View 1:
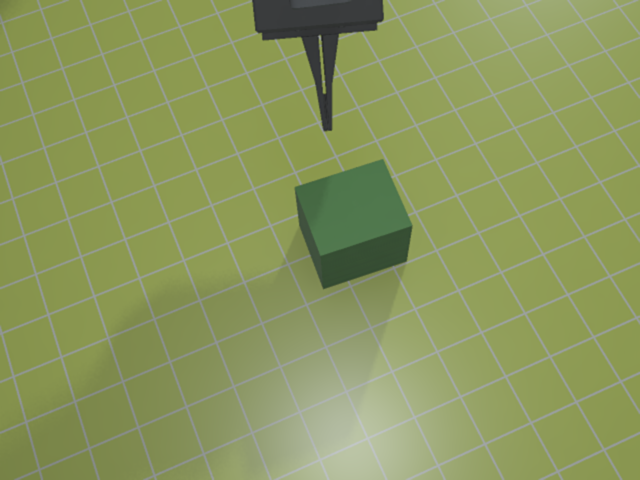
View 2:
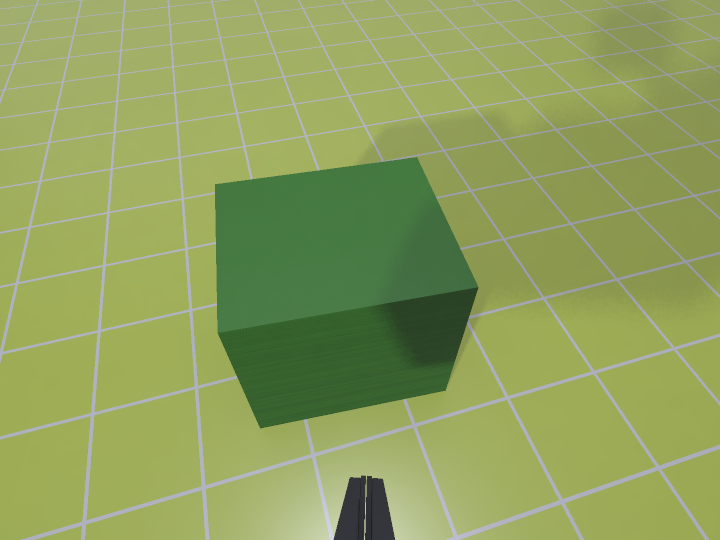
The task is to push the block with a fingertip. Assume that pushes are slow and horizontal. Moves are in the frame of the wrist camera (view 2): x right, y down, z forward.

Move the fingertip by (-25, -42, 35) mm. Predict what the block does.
It slides, and turns clockwise by about 15° (seen from above).

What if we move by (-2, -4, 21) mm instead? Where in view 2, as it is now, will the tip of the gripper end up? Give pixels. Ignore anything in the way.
(356, 442)

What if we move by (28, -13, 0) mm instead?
(483, 439)
